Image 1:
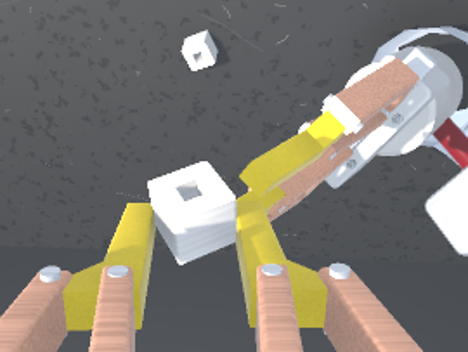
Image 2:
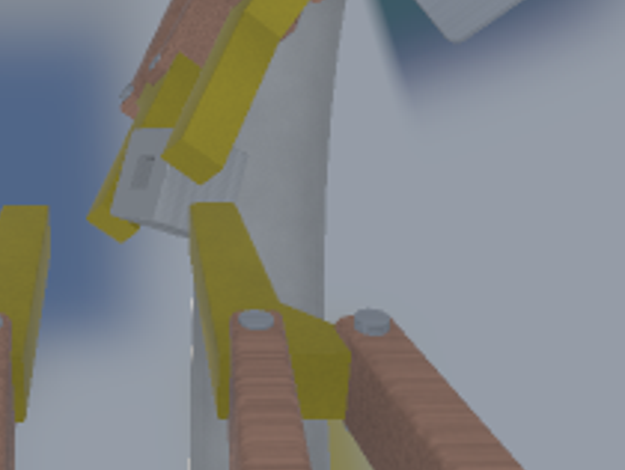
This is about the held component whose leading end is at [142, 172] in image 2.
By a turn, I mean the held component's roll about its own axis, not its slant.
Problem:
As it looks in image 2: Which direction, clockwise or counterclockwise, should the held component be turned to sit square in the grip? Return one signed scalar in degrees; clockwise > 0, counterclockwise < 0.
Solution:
-25
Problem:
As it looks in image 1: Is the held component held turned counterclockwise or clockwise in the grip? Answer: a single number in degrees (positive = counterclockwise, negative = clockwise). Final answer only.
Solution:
25
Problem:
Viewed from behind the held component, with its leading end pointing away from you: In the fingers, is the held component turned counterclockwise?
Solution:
Yes
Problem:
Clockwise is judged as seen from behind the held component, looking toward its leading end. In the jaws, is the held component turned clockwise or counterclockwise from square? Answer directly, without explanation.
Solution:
Counterclockwise
